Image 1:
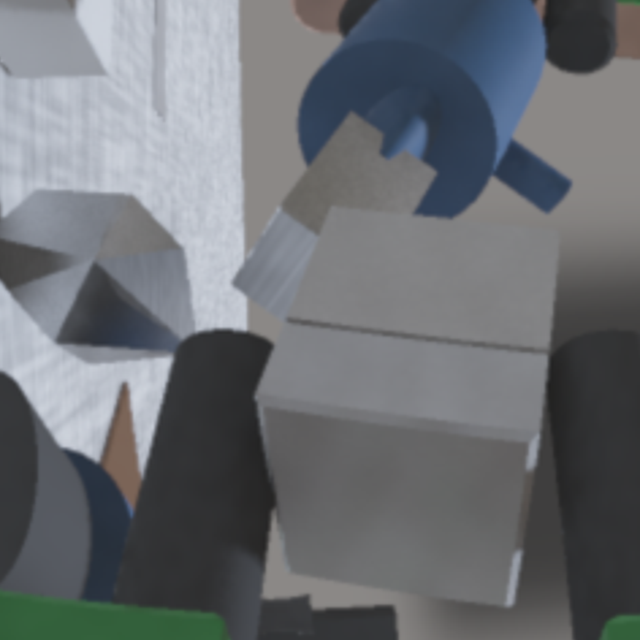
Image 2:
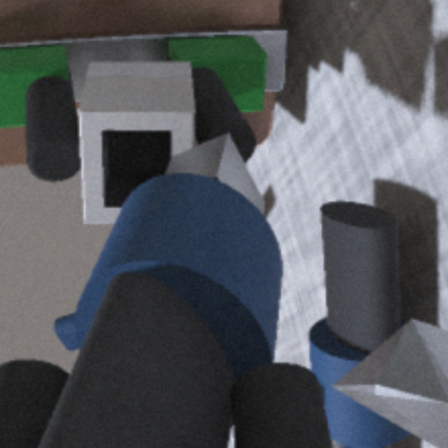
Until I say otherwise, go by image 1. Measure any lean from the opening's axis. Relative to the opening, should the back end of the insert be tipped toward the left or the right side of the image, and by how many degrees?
Toward the left side, 10 degrees
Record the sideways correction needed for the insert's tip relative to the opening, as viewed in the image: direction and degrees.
Right, 10°
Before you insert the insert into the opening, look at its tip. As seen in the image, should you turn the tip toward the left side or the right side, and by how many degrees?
The right side, 10 degrees
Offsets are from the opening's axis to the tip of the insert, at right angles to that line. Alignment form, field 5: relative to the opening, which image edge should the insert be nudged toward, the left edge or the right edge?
Right edge
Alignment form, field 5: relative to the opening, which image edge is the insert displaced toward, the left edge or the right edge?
Left edge
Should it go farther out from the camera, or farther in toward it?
Farther in toward the camera, 4 mm.
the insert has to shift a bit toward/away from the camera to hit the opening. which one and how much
toward, 4 mm
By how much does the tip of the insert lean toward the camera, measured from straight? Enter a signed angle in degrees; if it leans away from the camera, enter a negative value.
-5°
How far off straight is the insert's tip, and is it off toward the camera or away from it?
5°, away from the camera
